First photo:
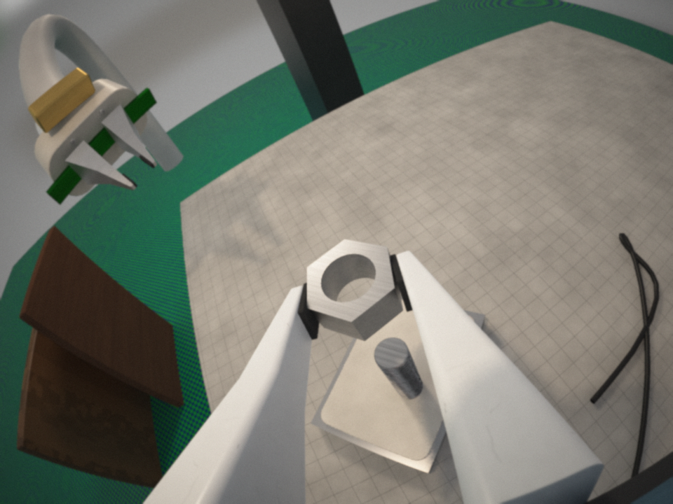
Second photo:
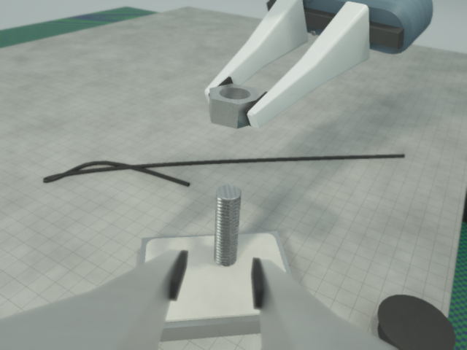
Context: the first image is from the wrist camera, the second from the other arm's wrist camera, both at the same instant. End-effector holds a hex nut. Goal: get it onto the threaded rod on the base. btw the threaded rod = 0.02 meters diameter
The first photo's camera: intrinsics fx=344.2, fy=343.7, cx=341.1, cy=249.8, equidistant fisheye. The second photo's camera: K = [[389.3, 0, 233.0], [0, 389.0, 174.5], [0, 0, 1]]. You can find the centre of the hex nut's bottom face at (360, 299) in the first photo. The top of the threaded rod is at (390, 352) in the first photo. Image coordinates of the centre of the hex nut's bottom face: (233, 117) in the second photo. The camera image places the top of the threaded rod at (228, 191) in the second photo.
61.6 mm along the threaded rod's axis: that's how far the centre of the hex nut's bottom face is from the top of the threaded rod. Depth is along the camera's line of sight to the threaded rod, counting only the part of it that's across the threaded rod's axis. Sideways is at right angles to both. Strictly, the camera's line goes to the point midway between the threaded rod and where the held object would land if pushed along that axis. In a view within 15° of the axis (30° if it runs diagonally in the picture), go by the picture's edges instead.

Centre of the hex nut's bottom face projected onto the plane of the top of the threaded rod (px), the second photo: (229, 190)
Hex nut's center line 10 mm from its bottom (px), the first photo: (353, 287)
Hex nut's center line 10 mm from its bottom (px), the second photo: (234, 103)
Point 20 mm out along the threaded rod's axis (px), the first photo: (382, 338)
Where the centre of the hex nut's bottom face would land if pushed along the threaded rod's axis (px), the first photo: (391, 354)
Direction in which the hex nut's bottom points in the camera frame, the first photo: [0.32, 0.60, 0.73]
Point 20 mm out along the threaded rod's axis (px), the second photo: (229, 169)
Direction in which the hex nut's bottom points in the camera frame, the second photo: [-0.06, 0.84, 0.54]
